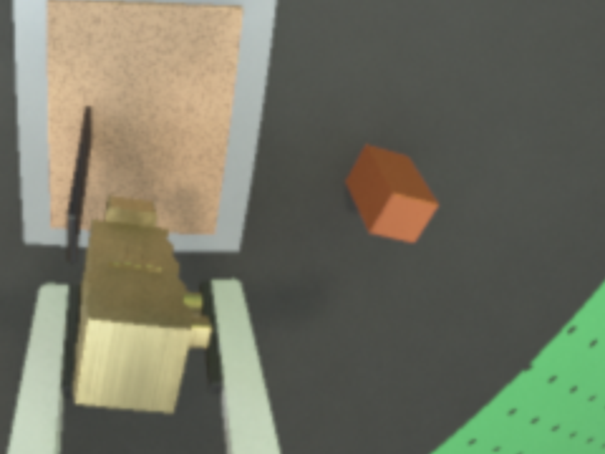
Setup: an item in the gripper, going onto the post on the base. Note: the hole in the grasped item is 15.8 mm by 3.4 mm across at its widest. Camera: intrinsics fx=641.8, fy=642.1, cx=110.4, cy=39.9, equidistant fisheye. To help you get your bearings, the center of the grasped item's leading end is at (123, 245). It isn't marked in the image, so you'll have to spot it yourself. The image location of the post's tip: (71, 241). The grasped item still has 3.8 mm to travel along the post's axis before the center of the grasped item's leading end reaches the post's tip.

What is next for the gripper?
Swing the item's back end 19° farther from the camera, pivoting on its leading end. Roll it 6° counterclockwise, as seen from its back end. Shift the item 12.1 mm left and 3.7 mm farther from the camera. Then guide it straight on.

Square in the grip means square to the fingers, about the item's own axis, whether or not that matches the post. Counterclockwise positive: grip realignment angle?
+10°

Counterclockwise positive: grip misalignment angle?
-10°
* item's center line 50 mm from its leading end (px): (131, 360)
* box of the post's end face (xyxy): [68, 219, 73, 263]
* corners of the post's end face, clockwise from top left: (68, 219), (73, 219), (73, 263), (69, 262)
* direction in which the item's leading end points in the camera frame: [-0.01, -0.05, 1.00]
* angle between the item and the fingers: 27°
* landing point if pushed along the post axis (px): (124, 234)
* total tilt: 19°
